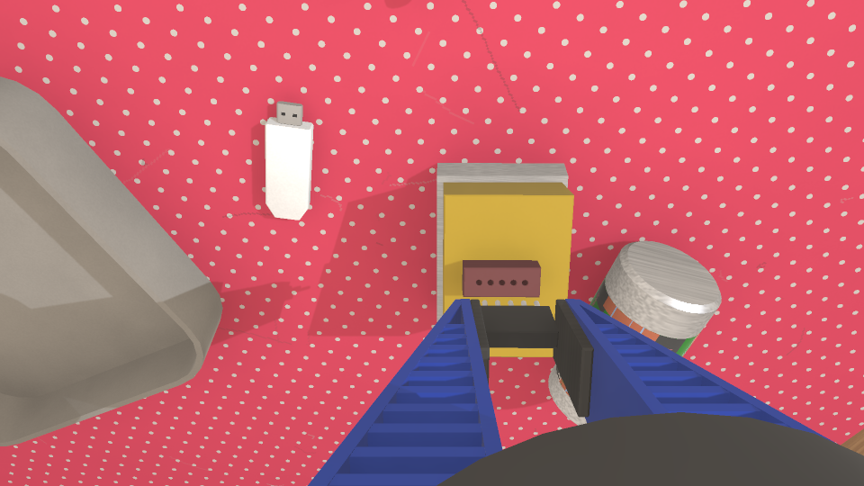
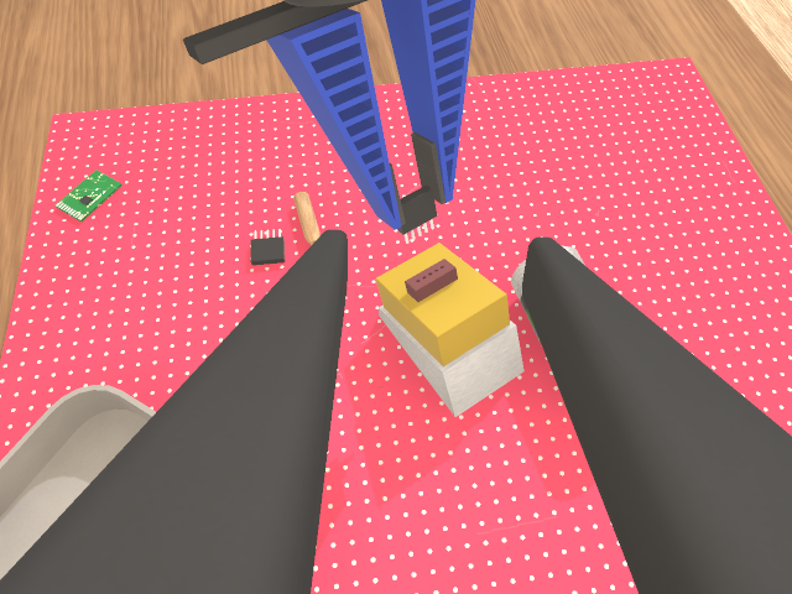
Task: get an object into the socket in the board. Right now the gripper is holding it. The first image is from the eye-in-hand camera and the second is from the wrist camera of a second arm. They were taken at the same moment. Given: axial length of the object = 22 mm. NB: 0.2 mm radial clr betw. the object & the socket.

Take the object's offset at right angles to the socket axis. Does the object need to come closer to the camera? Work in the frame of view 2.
Yes.
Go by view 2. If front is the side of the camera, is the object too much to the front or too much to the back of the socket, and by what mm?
Too much to the back, 2 mm.
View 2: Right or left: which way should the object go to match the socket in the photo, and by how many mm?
Right, 1 mm
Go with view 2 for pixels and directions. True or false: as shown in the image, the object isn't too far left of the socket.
False
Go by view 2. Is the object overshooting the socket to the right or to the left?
left
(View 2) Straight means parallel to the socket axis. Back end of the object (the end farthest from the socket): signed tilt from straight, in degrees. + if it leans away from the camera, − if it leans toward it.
-2°
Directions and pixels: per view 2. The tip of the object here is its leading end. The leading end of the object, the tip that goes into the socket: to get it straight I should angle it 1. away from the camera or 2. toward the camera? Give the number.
2
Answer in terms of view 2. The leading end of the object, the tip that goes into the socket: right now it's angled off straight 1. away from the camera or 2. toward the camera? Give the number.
1
